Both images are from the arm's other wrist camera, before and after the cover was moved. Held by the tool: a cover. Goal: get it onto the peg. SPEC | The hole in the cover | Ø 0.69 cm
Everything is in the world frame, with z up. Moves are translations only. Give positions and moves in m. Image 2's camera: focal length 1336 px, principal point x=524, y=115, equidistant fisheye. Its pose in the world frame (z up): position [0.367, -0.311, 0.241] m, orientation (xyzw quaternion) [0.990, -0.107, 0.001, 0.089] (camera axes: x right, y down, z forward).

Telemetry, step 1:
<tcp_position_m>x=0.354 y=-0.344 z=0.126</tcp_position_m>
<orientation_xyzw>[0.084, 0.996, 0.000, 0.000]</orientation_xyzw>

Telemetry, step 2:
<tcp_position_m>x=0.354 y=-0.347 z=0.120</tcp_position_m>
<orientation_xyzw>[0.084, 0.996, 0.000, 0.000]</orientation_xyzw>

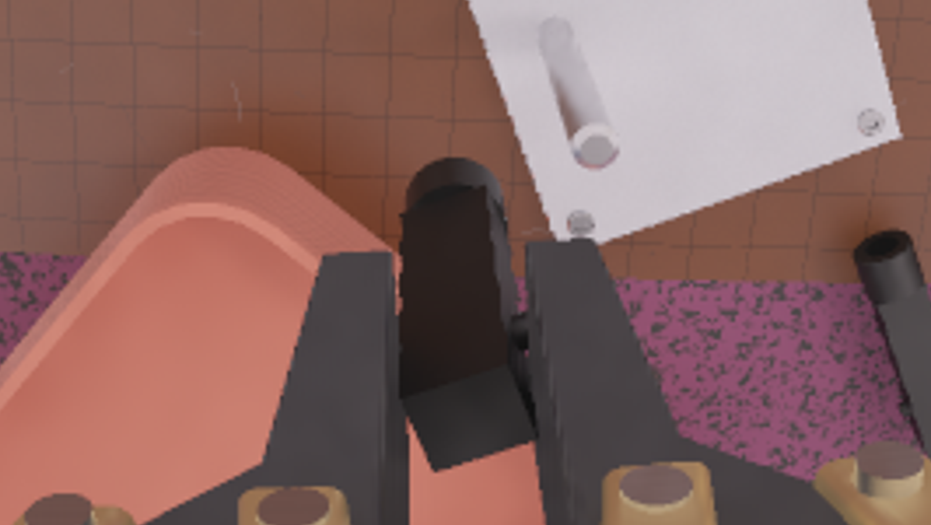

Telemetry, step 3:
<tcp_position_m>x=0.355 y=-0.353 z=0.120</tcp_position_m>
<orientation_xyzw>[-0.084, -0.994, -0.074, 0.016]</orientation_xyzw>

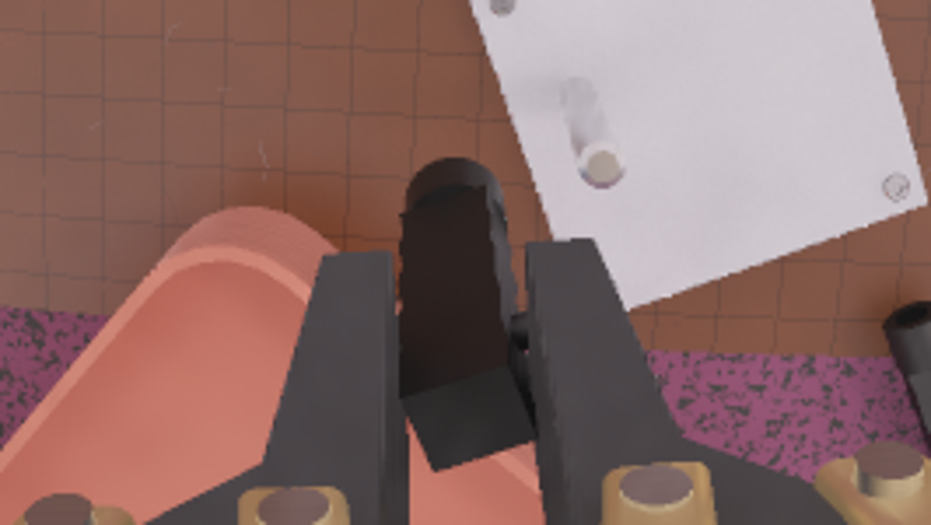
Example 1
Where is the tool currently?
x=0.355 y=-0.353 z=0.120

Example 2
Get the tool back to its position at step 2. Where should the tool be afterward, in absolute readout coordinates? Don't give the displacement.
x=0.354 y=-0.347 z=0.120
